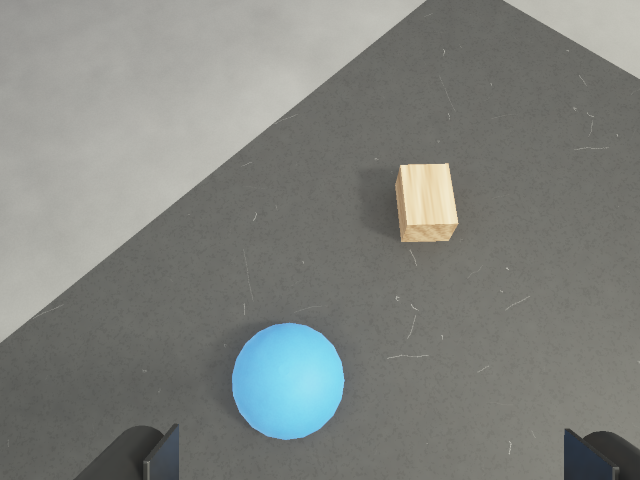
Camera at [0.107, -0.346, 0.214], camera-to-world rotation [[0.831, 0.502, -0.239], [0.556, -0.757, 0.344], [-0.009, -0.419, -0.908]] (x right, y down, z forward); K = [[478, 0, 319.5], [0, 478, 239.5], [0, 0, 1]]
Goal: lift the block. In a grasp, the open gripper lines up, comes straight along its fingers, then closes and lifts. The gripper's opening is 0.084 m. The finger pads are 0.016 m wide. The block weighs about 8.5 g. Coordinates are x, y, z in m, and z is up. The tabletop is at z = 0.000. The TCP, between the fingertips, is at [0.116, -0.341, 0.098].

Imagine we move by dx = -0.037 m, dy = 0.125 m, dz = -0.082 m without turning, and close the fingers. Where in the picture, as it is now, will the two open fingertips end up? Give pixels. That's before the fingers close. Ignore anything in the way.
[337, 176] and [512, 177]

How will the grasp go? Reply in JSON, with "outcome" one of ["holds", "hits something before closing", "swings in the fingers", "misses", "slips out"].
{"outcome": "holds"}

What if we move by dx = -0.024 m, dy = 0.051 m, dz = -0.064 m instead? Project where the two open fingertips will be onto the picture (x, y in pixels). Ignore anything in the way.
[263, 303] and [479, 305]

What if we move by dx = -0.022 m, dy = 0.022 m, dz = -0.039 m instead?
[205, 357] and [468, 359]

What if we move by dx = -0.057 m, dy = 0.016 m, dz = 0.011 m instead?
[30, 254] and [381, 257]
